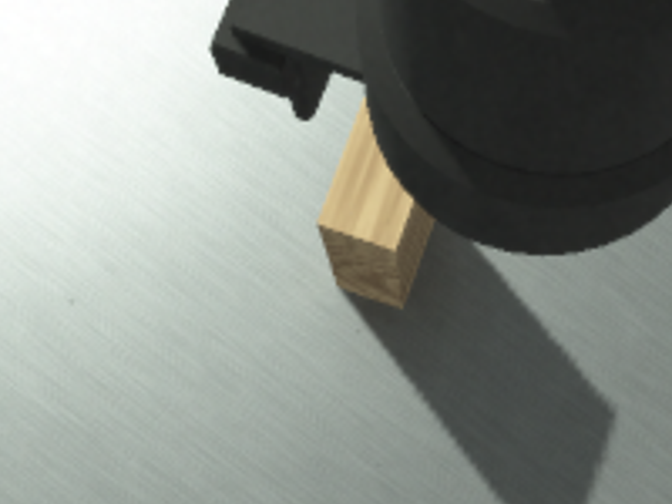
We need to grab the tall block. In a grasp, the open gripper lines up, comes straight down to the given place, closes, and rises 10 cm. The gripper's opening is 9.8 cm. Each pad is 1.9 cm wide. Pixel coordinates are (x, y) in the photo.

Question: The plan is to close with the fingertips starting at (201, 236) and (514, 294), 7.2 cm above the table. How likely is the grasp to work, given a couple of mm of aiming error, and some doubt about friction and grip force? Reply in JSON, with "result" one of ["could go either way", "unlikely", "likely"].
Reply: {"result": "likely"}
